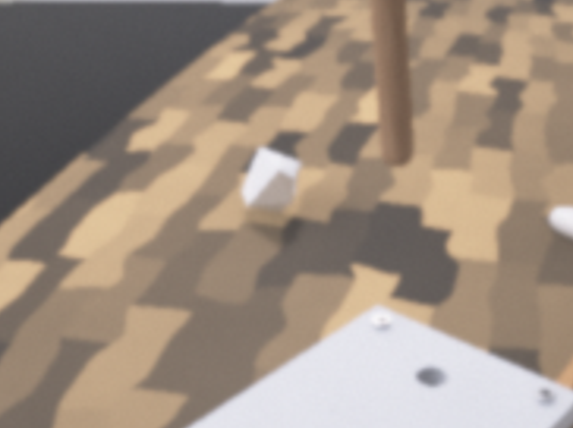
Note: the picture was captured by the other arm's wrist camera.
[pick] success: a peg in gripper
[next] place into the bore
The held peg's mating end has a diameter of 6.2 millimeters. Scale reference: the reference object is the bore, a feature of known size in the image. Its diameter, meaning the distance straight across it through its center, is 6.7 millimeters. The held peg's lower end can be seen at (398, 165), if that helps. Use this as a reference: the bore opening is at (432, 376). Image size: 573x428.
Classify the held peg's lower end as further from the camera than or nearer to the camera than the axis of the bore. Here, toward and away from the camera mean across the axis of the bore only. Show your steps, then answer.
Tip at (398, 165), bore at (432, 376)
Gap along the axis ≈ 41.5 mm
Pushed straight in, it lands at (393, 351)
Its miss has a component of 23.9 px further from the camera
Scale that way ≈ 2.87 px/mm
Offset = 23.9 / 2.87 = 8.3 mm
Answer: Further

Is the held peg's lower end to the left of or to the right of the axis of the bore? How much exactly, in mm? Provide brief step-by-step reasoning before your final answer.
Tip at (398, 165), bore at (432, 376)
Gap along the axis ≈ 41.5 mm
Pushed straight in, it lands at (393, 351)
Its miss has a component of 40.1 px to the left
Scale that way ≈ 4.92 px/mm
Offset = 40.1 / 4.92 = 8.2 mm
Answer: Left, 8.2 mm

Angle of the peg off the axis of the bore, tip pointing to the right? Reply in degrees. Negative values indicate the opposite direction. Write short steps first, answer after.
Tip at (398, 165)
20 mm back along its center line: (391, 61)
If it were straight, that would be at (401, 62)
The difference has a component of 9.9 px to the left
At about 5.69 px/mm, that's 9.9 / 5.69 = 1.7 mm
Its tail end leans asin(1.7 / 20) = 5° that way, so its tip points to the right
Answer: +5

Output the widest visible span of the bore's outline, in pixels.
33 px

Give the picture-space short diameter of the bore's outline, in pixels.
20 px

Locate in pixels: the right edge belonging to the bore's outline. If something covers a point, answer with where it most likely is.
(448, 377)

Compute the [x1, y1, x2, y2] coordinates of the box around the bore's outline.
[415, 366, 448, 386]

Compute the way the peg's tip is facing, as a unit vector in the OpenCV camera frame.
[0.05, 0.87, 0.50]

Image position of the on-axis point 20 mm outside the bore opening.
(437, 291)

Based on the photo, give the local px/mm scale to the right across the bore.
5.0
